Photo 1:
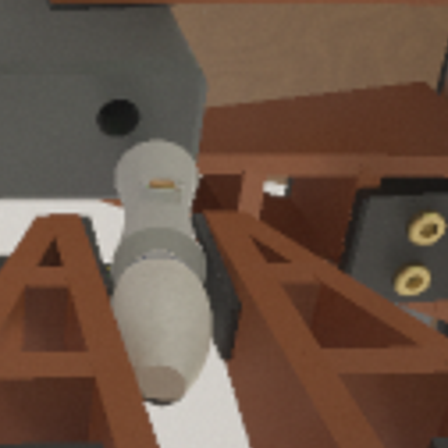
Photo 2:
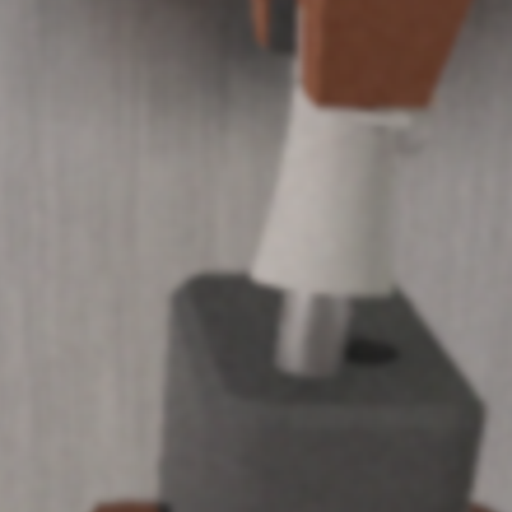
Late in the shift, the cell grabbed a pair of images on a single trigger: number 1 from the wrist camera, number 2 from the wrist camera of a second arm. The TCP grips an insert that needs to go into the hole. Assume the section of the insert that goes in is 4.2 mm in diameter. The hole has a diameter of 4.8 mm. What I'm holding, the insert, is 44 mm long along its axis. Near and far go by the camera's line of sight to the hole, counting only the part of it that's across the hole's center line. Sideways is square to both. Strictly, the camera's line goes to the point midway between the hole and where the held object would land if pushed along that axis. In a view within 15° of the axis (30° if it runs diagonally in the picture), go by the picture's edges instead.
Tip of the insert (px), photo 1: [155, 156]
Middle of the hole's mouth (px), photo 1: [118, 118]
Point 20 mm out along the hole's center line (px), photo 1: [153, 217]
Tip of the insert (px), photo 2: [307, 370]
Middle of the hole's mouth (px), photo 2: [362, 351]
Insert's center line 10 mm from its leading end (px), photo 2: [332, 210]
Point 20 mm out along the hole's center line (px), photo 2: [403, 39]
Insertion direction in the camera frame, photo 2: [0.00, 0.88, 0.47]
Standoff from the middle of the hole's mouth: 0.6 mm
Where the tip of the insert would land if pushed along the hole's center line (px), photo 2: [306, 378]
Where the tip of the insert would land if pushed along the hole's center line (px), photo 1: [154, 154]
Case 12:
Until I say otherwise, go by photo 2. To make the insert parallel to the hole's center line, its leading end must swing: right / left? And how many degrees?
Right, 2°
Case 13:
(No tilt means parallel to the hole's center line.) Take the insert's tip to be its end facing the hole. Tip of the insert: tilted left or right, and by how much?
Left by 2°
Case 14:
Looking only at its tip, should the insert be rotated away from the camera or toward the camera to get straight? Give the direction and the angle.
Away from the camera, 12°
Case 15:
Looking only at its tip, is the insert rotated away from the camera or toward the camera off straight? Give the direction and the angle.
Toward the camera, 12°
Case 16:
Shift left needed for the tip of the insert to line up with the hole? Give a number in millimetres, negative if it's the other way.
-3.3
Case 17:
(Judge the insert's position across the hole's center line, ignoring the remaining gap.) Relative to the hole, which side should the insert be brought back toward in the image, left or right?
Right
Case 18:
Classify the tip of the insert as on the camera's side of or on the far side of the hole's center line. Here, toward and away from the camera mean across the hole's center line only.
Camera's side
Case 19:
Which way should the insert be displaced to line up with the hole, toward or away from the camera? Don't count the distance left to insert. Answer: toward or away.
away
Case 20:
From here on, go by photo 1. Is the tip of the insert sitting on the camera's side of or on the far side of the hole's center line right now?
Far side
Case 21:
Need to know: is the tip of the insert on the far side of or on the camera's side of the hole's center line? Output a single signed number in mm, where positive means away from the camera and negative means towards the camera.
5.9
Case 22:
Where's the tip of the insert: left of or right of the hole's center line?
Right
